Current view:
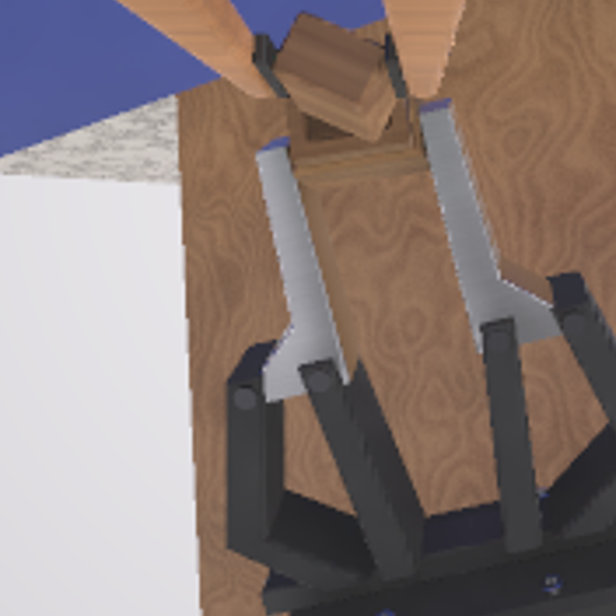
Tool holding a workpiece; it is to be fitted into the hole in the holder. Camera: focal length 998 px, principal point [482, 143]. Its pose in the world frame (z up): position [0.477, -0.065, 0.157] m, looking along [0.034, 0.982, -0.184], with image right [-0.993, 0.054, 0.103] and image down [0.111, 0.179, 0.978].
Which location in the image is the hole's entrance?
[344, 106]
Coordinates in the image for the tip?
[349, 100]
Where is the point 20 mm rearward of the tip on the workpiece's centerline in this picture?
[333, 66]
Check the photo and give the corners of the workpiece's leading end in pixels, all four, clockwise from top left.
[325, 60], [397, 92], [374, 140], [301, 107]
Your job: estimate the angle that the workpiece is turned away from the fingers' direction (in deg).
0°
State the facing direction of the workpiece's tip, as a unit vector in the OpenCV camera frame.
[0.00, 0.22, 0.97]
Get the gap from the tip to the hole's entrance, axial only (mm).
7.9 mm
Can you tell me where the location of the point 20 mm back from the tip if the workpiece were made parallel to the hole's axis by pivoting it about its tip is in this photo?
[326, 68]
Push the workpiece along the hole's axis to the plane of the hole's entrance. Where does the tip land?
[357, 110]
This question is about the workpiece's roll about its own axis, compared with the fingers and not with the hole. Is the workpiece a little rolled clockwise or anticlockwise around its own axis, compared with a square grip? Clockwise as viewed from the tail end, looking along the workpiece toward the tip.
Clockwise
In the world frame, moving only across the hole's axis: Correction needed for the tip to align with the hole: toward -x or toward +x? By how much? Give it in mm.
+x, 2.3 mm
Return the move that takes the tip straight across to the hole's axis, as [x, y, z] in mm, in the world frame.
[2.3, 0.0, -1.1]
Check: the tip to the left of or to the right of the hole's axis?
Right
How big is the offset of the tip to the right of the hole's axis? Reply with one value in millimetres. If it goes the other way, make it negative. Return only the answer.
+2.4
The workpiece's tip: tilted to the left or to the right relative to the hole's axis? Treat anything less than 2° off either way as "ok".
Left
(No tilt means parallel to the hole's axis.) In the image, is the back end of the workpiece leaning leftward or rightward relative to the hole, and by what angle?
Rightward, 3°
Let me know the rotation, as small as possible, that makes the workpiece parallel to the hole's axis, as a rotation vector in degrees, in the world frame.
[-1, 0, 3]
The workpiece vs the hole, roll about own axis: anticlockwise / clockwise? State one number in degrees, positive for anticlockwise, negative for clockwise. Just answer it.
-33
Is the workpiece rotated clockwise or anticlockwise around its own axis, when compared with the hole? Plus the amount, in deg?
Clockwise, 33°
